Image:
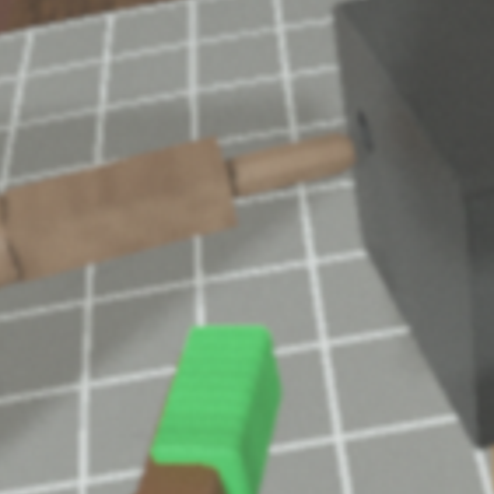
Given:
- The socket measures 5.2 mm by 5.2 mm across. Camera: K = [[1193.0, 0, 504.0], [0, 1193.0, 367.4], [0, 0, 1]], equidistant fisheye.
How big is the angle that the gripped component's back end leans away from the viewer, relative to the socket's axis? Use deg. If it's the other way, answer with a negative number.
4
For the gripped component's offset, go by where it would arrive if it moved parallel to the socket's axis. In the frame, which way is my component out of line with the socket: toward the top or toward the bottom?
bottom
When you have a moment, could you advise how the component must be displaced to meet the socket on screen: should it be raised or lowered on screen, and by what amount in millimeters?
Raised, 1.6 mm
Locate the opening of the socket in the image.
[365, 131]
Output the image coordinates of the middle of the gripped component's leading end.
[351, 150]
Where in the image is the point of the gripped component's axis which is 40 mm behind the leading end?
[12, 237]
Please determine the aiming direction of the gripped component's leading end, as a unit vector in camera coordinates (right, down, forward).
[0.94, -0.25, 0.21]
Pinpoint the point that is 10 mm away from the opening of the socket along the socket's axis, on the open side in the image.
[282, 155]
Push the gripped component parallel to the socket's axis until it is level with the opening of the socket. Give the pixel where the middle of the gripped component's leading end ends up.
[369, 145]
